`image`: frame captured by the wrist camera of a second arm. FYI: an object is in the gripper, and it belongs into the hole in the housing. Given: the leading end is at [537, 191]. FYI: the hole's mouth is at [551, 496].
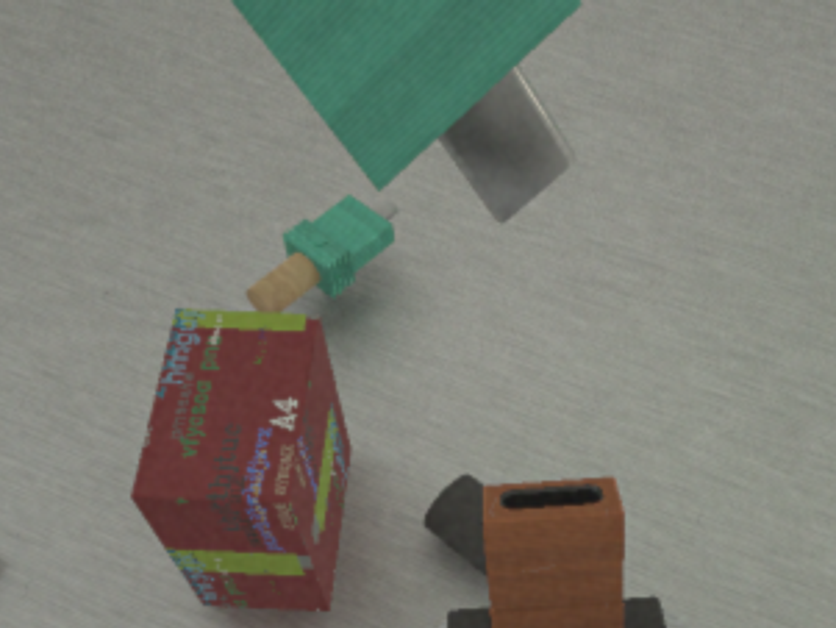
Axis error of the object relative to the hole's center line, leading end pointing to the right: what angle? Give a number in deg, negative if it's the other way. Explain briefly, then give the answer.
Leading end at [537, 191]
10 mm back along its center line: [467, 86]
If it were straight, that would be at [532, 56]
The difference has a component of 66.6 px to the left
At about 12.01 px/mm, that's 66.6 / 12.01 = 5.5 mm
Its rear end leans asin(5.5 / 10) = 33° that way, so its leading end points to the right
So: 33

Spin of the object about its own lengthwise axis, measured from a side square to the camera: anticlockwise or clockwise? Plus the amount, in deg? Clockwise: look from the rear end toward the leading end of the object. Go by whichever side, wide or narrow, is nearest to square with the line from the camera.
Clockwise, 3°

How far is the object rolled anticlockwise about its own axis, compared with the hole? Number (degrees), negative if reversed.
1

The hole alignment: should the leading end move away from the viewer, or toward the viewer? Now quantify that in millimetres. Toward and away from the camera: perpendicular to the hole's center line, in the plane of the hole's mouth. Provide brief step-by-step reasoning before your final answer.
Leading end at [537, 191], hole at [551, 496]
Gap along the axis ≈ 24.5 mm
Pushed straight in, it lands at [547, 447]
Its miss has a component of 49.0 px away from the viewer
Scale that way ≈ 4.38 px/mm
Offset = 49.0 / 4.38 = 11.2 mm
So: Toward, 11.2 mm

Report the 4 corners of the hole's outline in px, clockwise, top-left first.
[502, 491], [597, 484], [601, 502], [503, 508]

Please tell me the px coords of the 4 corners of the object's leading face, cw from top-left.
[500, 218], [574, 155], [577, 161], [501, 225]
